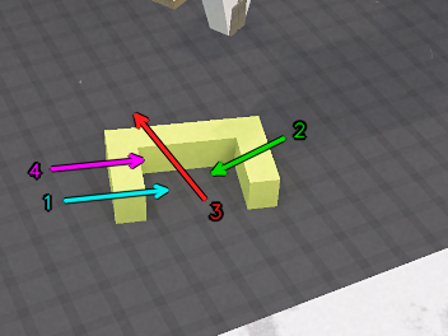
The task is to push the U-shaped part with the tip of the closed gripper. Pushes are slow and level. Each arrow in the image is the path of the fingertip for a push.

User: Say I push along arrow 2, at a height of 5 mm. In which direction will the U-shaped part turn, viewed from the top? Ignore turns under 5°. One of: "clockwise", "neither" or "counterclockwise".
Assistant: clockwise
